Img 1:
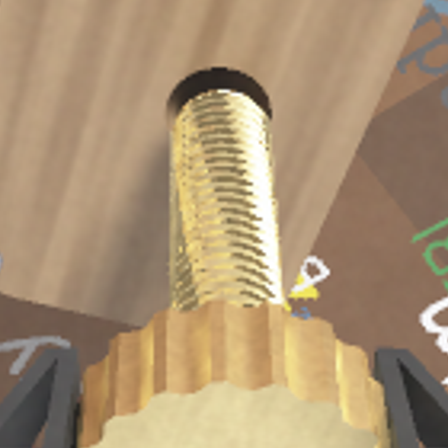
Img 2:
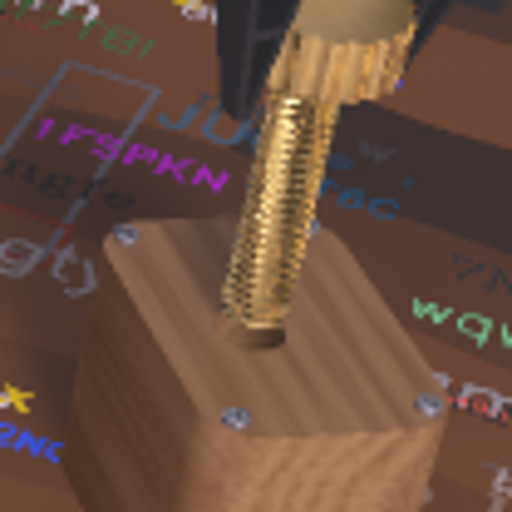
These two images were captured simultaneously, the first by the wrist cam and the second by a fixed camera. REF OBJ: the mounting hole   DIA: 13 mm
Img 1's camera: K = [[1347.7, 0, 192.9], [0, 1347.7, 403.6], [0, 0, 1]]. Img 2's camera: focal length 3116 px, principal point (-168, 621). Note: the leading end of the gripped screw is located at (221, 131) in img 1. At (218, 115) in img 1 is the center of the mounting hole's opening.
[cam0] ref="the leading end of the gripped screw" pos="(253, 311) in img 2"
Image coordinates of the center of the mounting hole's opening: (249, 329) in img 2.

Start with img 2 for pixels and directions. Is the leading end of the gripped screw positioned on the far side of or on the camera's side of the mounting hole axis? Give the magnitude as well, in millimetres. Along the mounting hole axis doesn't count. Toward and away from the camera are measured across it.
Camera's side, 0.3 mm
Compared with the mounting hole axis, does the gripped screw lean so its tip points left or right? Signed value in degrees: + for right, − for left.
0
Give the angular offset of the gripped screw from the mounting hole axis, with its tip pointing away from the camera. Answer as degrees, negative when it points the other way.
0
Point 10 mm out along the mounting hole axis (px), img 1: (219, 160)
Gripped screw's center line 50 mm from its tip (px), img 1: (229, 423)
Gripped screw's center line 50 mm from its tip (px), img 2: (315, 54)
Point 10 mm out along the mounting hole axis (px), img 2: (261, 281)
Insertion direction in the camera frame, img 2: [-0.12, 0.77, 0.63]
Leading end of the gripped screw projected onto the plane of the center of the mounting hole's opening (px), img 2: (248, 330)
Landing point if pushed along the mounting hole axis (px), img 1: (220, 113)
